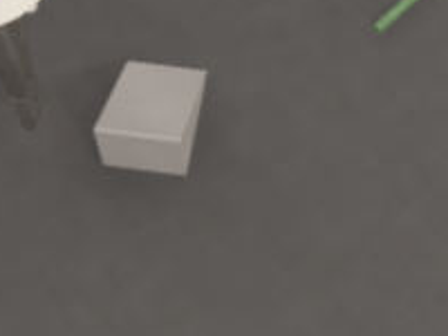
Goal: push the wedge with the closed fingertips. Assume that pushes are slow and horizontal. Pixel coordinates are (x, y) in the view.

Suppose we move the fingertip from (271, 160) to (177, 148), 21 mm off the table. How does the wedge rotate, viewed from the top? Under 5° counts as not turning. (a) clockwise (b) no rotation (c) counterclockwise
a

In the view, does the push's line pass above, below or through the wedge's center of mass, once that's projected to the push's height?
Below it

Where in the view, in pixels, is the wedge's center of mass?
(150, 120)

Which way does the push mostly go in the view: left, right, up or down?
left
